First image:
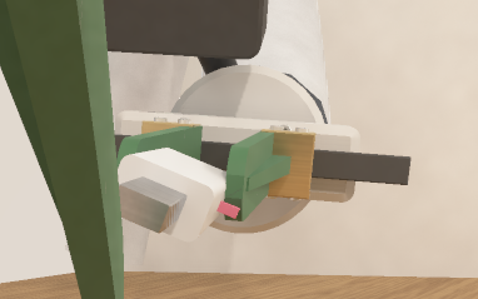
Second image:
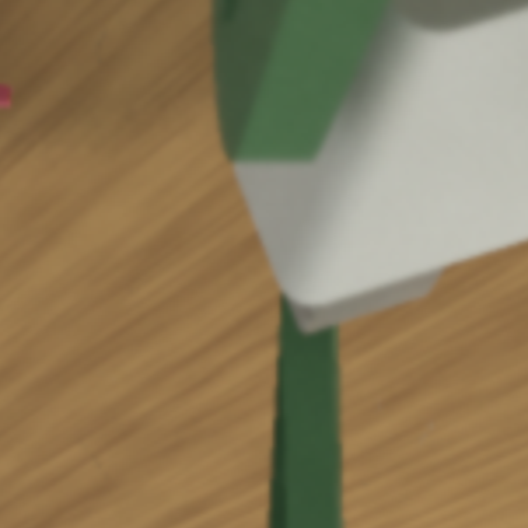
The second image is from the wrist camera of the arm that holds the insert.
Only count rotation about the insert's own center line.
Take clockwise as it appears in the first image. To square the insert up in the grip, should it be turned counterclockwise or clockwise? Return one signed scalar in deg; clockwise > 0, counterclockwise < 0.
-17.8
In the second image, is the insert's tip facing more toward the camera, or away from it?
Away
